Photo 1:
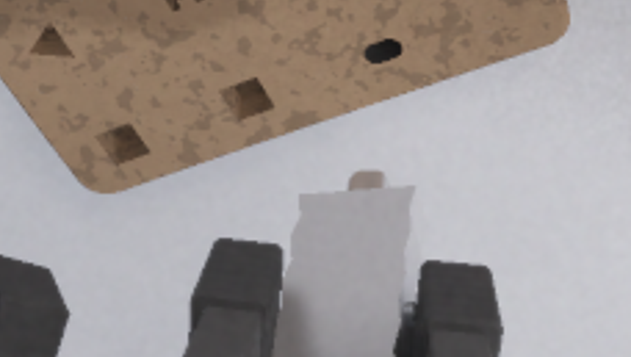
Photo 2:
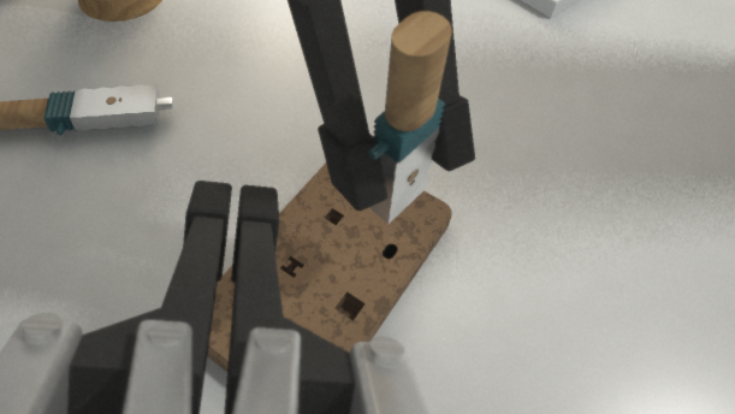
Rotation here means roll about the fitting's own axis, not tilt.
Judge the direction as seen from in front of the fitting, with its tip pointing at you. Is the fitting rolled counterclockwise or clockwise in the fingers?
Clockwise
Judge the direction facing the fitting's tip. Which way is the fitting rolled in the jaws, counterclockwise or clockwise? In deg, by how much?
Clockwise, 18°
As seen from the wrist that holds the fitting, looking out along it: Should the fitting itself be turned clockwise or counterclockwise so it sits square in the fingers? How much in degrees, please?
Clockwise, 18°
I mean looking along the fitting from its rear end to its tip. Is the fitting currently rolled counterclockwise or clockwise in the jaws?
Counterclockwise
